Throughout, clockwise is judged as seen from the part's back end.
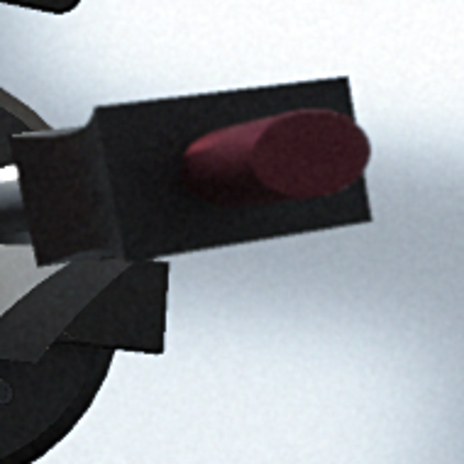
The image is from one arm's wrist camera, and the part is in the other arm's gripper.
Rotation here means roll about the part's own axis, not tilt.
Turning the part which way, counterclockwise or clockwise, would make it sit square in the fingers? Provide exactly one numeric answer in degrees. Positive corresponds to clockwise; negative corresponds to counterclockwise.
-17
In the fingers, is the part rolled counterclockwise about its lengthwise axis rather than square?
no
